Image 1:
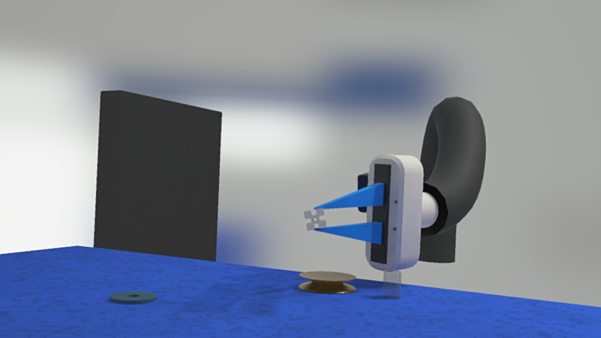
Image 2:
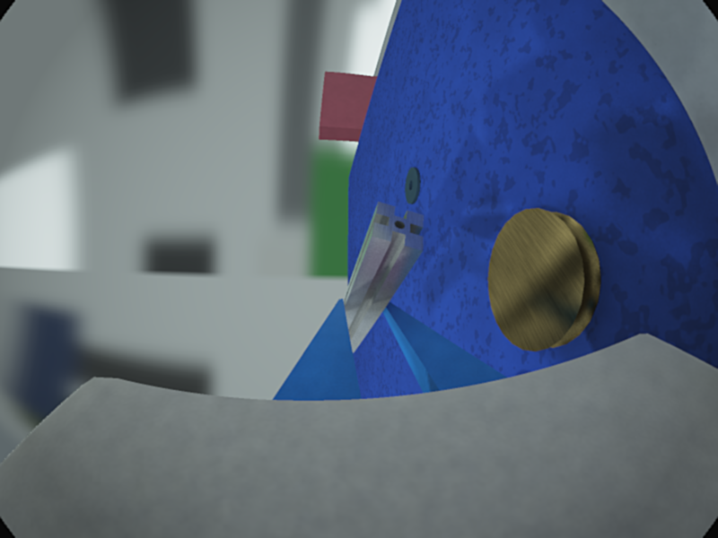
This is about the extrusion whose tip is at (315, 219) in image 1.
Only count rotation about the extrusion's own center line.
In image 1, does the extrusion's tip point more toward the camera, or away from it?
Toward

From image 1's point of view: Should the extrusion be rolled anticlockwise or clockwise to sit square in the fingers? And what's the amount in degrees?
Clockwise, 13.7°

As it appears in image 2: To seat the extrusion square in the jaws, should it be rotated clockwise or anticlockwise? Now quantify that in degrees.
Anticlockwise, 13.7°
